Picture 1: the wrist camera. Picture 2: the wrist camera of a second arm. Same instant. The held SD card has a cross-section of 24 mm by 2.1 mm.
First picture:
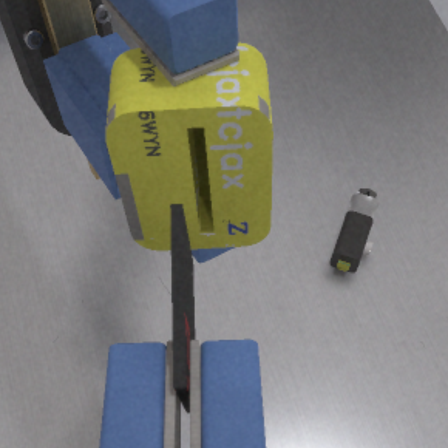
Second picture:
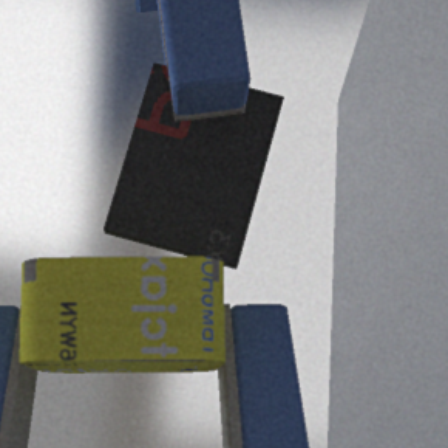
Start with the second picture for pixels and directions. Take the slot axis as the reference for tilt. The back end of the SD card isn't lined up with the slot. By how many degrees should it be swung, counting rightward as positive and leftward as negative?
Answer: -16°
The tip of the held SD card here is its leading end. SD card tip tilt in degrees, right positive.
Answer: -16
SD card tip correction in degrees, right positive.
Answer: 16
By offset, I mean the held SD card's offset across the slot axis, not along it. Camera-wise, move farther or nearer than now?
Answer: Farther
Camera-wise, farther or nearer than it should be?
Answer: Nearer
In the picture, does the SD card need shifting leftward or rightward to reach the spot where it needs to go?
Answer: It needs shifting leftward.
